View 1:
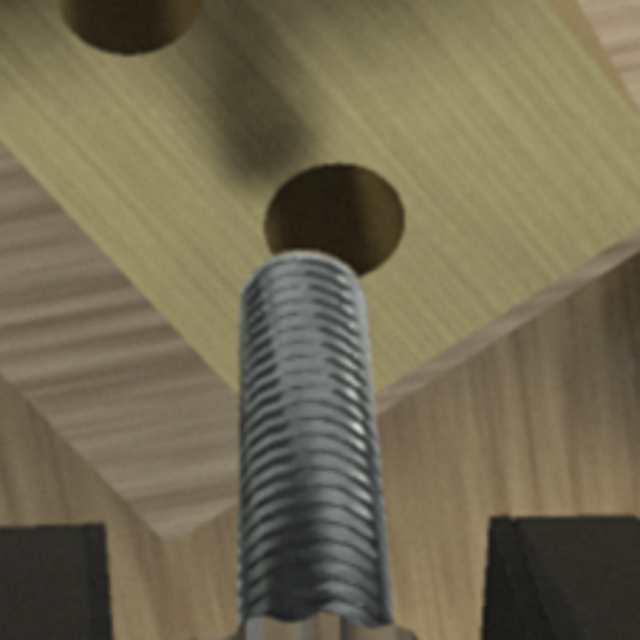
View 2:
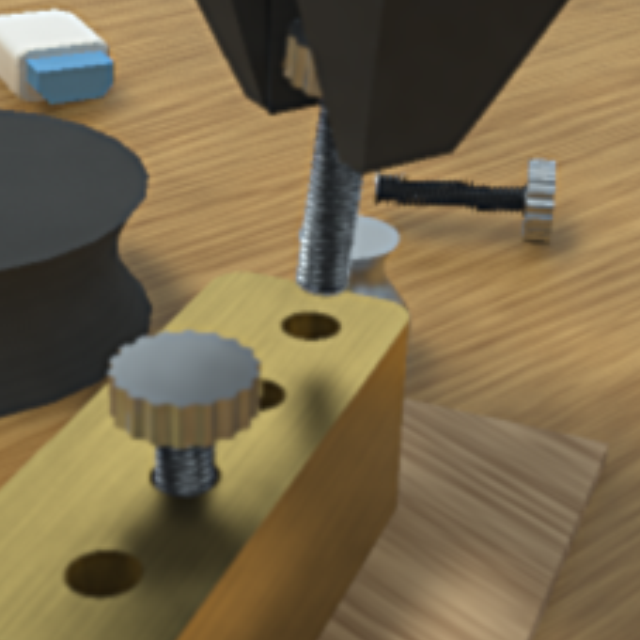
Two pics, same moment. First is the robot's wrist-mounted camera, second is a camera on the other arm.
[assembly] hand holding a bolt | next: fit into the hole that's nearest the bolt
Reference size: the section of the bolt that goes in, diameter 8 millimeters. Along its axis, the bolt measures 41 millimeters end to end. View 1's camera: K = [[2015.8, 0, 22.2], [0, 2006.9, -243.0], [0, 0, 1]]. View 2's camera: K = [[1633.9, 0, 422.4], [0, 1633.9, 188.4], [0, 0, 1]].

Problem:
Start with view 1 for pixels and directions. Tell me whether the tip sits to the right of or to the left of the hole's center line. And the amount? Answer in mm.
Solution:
3 mm left
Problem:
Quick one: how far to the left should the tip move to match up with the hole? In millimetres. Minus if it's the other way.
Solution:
-3
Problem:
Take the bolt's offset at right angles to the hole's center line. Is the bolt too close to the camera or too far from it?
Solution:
Too close
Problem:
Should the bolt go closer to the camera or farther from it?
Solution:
Farther
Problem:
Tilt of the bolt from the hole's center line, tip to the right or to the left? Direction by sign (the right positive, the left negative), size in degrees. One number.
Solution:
7
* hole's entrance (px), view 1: (334, 223)
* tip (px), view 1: (302, 299)
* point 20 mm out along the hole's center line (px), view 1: (387, 422)
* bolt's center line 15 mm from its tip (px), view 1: (309, 470)
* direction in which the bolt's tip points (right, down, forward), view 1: [0.10, -0.39, 0.92]
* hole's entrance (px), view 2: (310, 325)
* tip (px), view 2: (321, 284)
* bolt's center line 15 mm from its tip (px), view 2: (333, 197)
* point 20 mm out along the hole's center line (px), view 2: (314, 208)
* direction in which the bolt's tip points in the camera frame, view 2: [-0.15, 0.87, 0.46]
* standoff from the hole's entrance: 9 mm
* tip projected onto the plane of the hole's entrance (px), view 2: (319, 335)
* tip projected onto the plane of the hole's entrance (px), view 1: (284, 218)
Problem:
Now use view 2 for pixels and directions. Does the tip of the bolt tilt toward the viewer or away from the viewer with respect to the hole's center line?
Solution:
away
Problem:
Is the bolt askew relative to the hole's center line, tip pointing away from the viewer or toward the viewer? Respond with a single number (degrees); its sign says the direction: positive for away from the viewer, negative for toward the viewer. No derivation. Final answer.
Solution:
4
